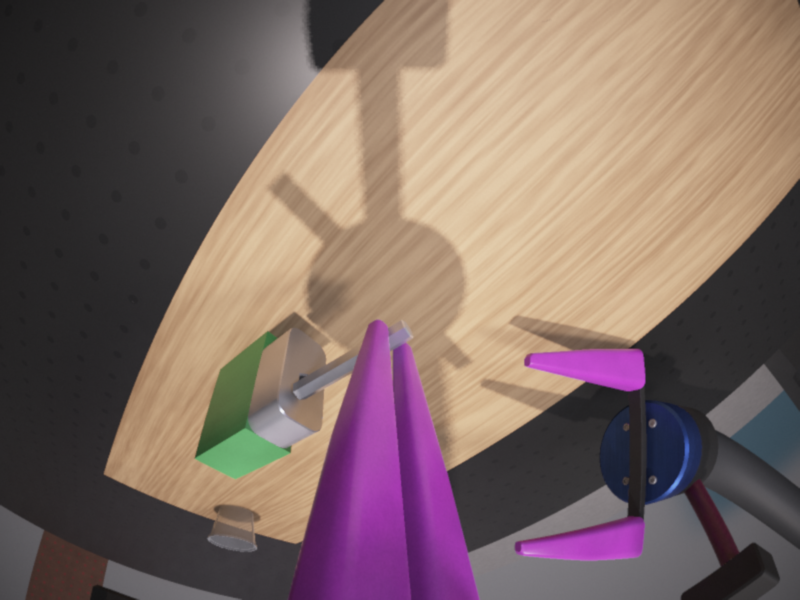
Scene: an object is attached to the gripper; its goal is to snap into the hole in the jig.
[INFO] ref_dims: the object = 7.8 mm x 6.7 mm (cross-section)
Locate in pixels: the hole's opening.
(306, 382)
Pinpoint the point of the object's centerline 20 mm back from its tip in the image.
(339, 368)
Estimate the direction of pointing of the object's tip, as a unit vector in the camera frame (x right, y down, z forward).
[-0.84, 0.51, 0.16]
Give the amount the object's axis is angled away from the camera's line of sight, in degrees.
61
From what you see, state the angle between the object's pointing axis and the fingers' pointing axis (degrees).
100
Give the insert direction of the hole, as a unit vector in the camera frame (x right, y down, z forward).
[-0.79, 0.53, 0.32]
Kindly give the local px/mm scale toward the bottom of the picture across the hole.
2.5
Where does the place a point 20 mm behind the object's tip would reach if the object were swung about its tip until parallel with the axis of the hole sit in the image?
(335, 369)
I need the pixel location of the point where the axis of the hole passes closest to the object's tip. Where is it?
(309, 380)
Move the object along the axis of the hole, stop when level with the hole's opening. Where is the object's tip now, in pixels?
(294, 394)
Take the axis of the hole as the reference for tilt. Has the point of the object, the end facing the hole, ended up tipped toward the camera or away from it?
Toward the camera
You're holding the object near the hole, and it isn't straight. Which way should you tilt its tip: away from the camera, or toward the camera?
away
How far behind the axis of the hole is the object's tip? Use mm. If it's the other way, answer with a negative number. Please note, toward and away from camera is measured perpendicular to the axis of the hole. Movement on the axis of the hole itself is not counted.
-10.9
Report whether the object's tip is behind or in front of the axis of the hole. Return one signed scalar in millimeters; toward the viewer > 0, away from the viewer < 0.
10.9
